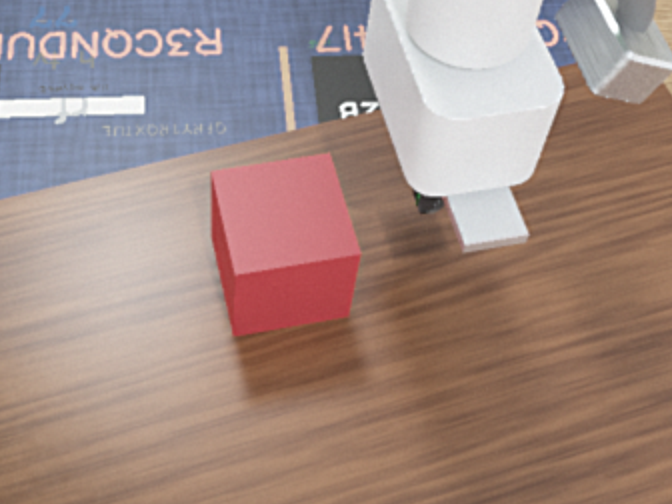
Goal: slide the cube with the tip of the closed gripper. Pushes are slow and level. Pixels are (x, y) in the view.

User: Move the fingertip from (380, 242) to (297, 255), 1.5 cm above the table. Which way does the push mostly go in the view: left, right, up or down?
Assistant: left

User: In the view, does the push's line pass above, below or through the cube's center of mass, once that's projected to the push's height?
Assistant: Through it

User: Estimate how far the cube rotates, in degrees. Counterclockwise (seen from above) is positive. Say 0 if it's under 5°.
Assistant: 0
